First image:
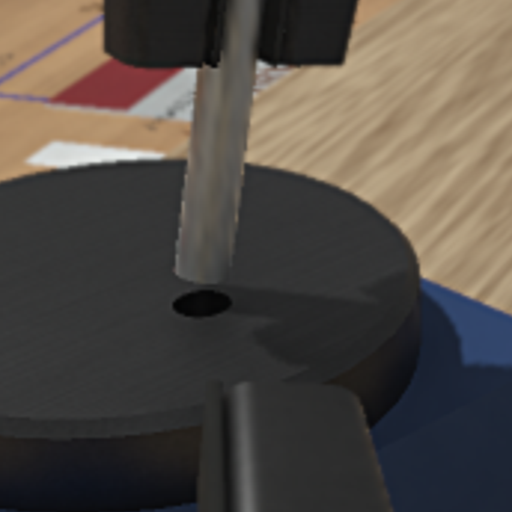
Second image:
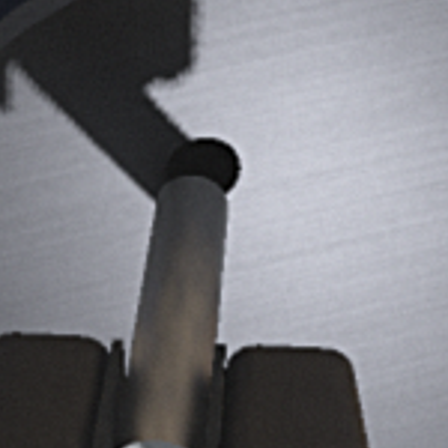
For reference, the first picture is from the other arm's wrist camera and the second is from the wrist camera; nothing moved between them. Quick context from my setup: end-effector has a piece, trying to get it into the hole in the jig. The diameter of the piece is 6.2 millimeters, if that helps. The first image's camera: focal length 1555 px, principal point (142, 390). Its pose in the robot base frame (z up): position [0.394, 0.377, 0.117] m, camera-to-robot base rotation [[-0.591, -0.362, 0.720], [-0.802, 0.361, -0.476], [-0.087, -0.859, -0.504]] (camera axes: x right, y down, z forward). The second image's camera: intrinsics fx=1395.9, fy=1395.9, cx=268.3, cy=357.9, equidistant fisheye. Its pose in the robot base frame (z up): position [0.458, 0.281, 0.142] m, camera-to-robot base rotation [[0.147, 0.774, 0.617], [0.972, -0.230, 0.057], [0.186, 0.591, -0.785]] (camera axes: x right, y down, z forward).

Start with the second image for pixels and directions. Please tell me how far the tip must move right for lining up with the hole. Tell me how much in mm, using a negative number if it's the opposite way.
1.8
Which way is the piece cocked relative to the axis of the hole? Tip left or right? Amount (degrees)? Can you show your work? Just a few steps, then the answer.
Tip at (192, 207)
30 mm back along its center line: (162, 436)
If it were straight, that would be at (255, 431)
The difference has a component of 90.2 px left
At about 14.82 px/mm, that's 90.2 / 14.82 = 6.1 mm
Its rear end leans asin(6.1 / 30) = 12° that way, so its tip points right
Answer: Right, 12 deg
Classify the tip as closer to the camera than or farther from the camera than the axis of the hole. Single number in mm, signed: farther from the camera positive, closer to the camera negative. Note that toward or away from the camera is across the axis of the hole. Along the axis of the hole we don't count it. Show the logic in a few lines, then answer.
The second image: tip at (192, 207), hole at (203, 170)
The first image: tip at (202, 273), hole at (202, 303)
Let g be the gap along the axis, d the offset away from the second image's camera, and s the offset to the right in the second image
s ≈ -1.8 mm
In the second image it looks 2.7 mm out along the axis: 0.5 g + 0.86 d + 0.01 s = 2.7
In the first image it looks 3.4 mm out along the axis: 0.89 g + 0.35 d - 0.3 s = 3.4
Solving: g = 2.6 mm, d = 1.7 mm
Answer: 1.7
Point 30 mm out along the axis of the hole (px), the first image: (181, 41)
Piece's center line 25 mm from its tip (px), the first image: (229, 51)
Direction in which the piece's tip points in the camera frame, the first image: [-0.10, 0.90, 0.42]
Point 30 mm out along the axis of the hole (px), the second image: (268, 382)
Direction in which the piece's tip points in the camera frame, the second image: [0.02, -0.60, 0.80]
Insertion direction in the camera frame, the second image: [-0.19, -0.59, 0.79]
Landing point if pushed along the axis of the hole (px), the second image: (188, 192)
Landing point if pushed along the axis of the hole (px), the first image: (203, 293)
